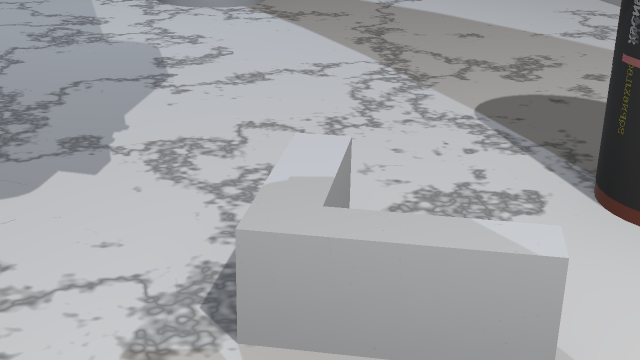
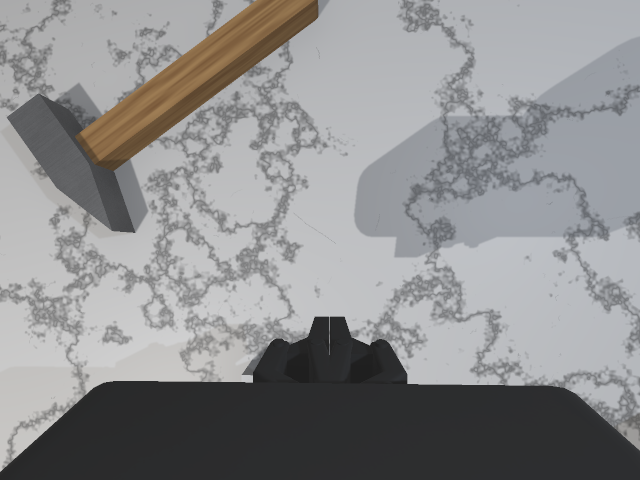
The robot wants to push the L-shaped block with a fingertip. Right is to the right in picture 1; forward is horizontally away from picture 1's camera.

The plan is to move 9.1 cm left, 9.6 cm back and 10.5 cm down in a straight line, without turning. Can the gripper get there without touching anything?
No.
